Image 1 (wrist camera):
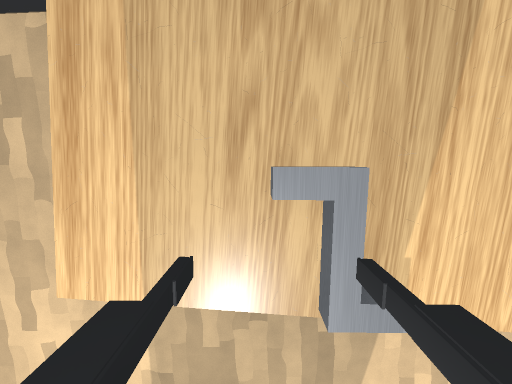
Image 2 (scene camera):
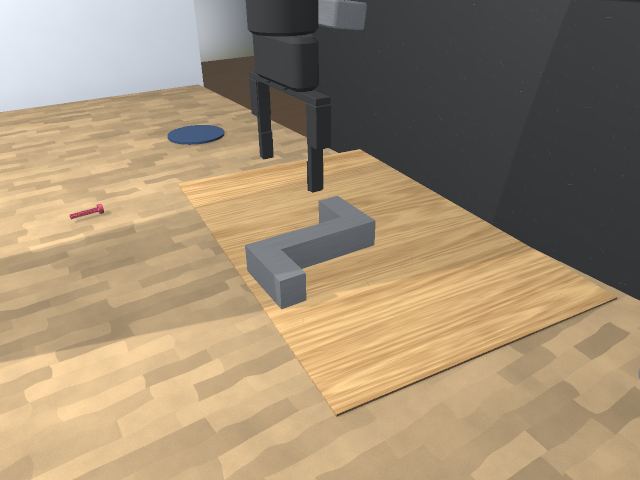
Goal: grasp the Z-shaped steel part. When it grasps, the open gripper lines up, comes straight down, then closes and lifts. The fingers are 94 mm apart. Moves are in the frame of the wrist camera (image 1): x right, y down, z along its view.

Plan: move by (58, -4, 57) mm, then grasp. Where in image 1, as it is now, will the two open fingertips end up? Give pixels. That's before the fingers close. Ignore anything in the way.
(282, 238) and (396, 239)

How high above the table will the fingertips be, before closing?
9 mm

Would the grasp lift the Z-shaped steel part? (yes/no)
yes

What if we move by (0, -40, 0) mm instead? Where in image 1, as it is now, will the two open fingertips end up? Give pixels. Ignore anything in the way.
(193, 197) and (356, 198)
